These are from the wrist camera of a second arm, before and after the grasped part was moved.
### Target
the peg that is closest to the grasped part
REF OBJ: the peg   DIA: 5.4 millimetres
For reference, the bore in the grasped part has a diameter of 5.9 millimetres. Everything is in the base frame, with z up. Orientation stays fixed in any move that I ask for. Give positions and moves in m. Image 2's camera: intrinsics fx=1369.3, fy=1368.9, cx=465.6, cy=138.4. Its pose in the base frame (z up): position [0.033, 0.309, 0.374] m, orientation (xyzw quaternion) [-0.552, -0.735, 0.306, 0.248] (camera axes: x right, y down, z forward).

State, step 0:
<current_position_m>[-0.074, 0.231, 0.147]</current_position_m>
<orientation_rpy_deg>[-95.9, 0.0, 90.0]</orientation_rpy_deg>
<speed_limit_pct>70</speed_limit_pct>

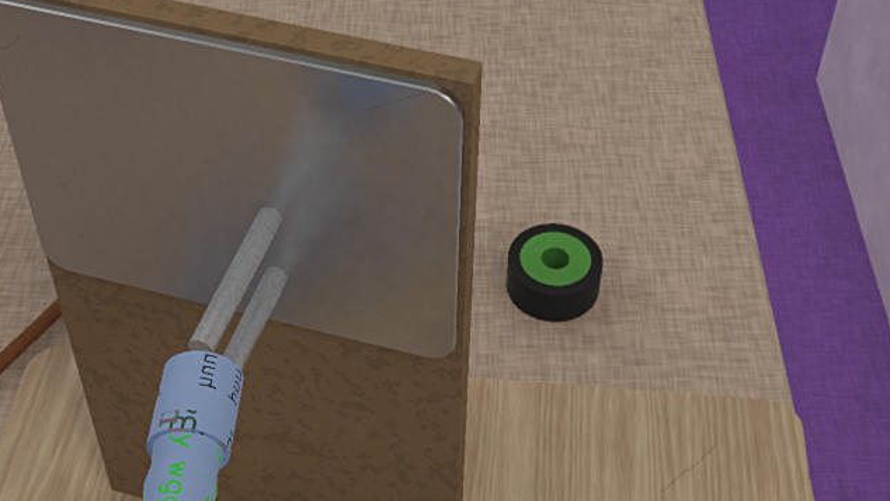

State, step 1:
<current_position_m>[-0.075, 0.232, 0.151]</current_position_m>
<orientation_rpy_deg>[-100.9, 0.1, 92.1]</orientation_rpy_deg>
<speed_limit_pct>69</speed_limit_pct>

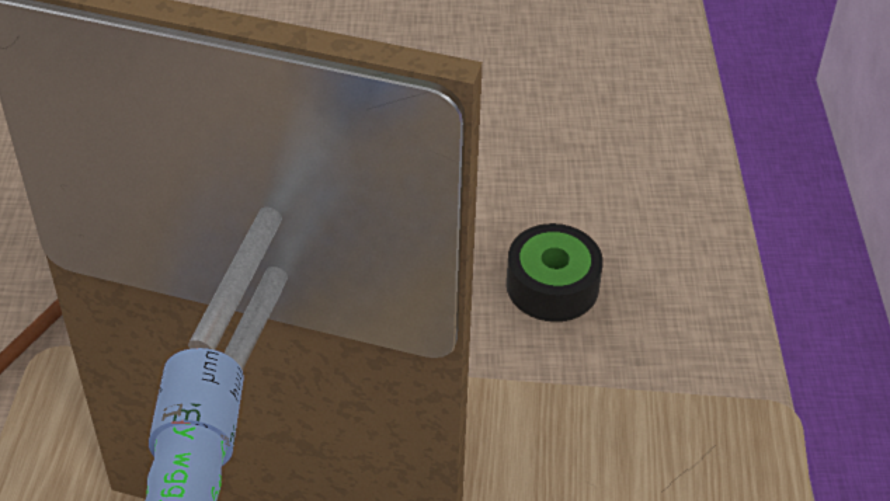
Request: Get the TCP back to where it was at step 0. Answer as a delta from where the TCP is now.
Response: [0.001, -0.001, -0.004]
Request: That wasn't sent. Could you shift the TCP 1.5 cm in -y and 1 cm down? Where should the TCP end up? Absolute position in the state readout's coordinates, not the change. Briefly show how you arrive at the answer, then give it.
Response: Now at [-0.075, 0.232, 0.151]
Move by [0.000, -0.015, -0.010]
x: -0.075 + 0.000 = -0.075
y: 0.232 - 0.015 = 0.217
z: 0.151 - 0.010 = 0.141
=> [-0.075, 0.217, 0.141]
